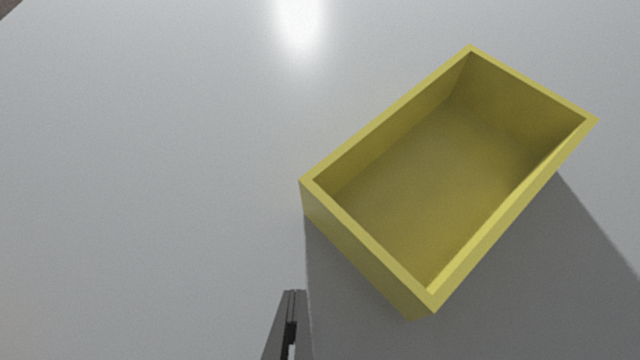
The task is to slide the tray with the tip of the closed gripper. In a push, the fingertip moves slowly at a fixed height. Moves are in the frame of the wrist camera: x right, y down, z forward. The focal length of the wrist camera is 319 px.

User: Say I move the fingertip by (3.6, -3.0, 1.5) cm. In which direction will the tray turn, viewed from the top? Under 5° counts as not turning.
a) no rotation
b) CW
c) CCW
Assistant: a
